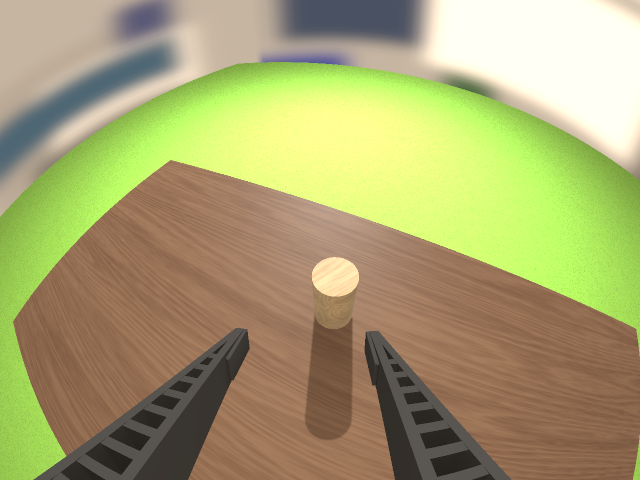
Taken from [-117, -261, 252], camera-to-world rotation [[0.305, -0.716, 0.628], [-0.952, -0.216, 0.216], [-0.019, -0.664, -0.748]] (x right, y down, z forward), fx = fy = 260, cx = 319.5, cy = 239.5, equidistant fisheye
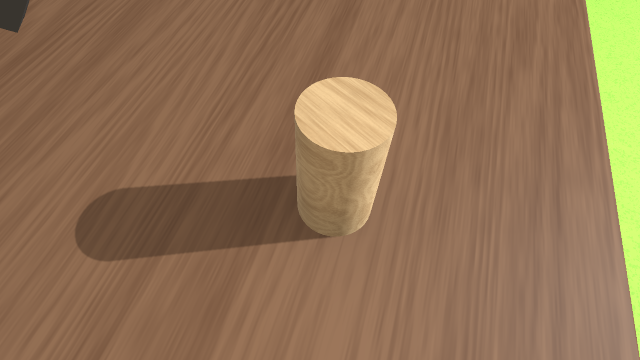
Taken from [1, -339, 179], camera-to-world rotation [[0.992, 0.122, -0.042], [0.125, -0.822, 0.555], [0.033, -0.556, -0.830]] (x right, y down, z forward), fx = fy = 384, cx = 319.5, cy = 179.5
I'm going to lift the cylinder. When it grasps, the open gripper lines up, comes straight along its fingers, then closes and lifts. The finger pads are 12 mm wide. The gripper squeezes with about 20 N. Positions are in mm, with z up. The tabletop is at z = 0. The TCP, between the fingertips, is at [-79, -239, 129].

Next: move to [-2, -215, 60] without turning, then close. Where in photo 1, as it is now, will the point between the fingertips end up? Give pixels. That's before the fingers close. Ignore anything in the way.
[314, 280]

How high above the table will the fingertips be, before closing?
60 mm

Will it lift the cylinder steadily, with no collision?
No.
